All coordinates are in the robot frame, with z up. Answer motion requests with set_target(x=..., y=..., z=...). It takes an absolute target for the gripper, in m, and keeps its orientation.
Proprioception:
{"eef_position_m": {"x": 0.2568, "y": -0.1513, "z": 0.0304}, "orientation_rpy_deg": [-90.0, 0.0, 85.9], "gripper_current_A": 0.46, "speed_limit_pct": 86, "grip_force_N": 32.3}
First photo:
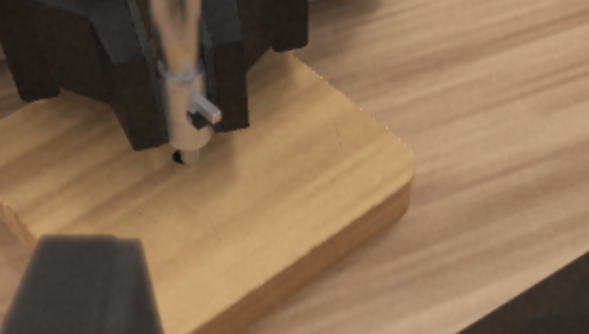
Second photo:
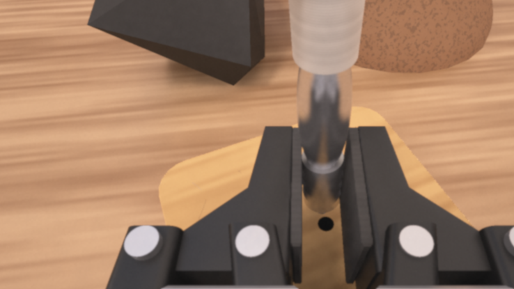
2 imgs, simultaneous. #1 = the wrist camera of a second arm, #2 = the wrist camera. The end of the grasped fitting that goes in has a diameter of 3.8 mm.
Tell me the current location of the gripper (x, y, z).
{"x": 0.2568, "y": -0.1513, "z": 0.0304}
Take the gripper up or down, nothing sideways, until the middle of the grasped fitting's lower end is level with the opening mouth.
set_target(x=0.2568, y=-0.1513, z=0.0278)
